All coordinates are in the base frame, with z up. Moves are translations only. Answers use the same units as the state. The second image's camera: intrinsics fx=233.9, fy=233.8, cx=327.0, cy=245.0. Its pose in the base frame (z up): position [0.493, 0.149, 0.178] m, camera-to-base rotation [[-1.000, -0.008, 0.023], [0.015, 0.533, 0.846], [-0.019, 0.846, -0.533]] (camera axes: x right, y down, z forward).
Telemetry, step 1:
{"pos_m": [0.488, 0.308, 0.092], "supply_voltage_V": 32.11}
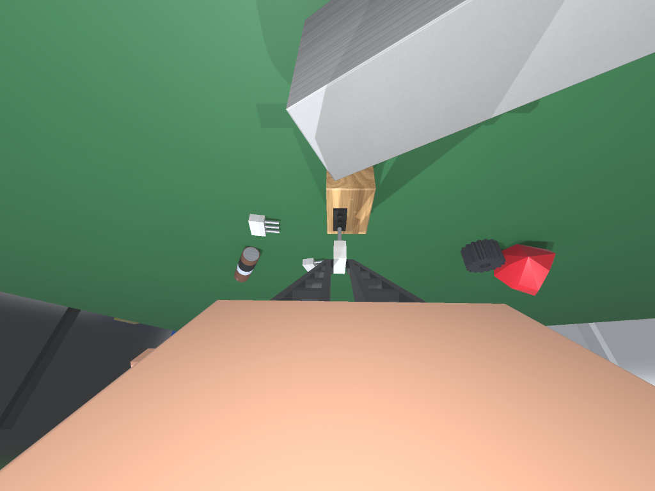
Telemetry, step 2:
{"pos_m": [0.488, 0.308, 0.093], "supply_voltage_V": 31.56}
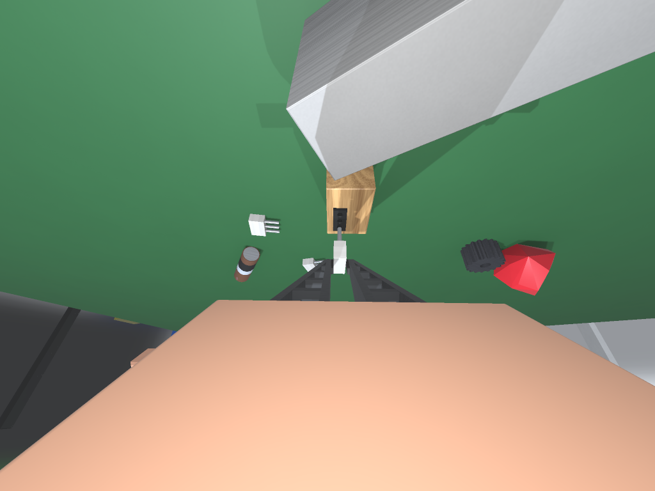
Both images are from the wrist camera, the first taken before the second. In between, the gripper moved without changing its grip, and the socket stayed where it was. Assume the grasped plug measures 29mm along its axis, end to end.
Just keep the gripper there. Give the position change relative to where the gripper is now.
[0.000, 0.000, 0.000]
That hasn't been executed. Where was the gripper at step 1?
[0.488, 0.308, 0.092]
